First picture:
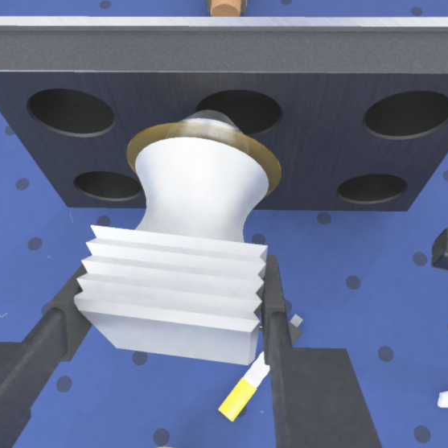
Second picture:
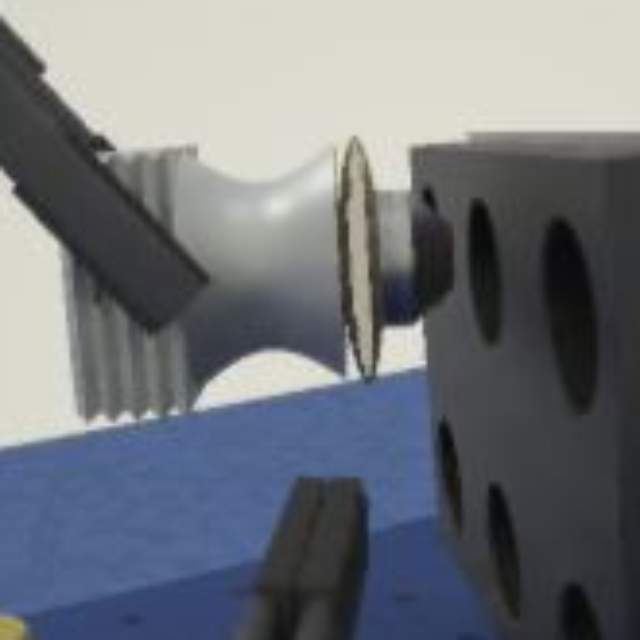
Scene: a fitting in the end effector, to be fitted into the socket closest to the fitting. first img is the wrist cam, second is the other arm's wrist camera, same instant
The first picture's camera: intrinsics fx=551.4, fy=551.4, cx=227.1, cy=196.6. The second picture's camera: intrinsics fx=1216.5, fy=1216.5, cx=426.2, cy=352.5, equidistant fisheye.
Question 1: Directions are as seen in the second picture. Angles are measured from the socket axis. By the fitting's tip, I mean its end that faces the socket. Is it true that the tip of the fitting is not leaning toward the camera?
No

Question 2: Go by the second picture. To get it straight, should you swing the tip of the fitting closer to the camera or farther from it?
farther

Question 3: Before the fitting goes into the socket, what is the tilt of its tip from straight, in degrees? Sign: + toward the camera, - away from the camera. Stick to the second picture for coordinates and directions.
+6°

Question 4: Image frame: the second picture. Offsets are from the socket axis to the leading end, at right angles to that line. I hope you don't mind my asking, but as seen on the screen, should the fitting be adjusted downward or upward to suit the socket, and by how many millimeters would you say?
Downward, 4.9 mm

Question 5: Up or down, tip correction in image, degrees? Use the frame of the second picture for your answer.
Up 2°

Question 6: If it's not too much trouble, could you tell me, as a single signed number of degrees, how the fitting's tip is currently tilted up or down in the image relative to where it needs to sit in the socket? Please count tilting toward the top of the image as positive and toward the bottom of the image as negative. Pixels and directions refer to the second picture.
-2°

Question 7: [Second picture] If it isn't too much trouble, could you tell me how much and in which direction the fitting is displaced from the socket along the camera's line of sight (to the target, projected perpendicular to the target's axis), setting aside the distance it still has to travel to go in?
9.8 mm away from the camera

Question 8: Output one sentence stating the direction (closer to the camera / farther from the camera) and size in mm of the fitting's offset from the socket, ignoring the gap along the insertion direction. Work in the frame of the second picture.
The fitting is 9.8 mm farther from the camera.

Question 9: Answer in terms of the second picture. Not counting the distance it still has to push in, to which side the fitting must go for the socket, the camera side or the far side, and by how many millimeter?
To the camera side, 9.8 mm.
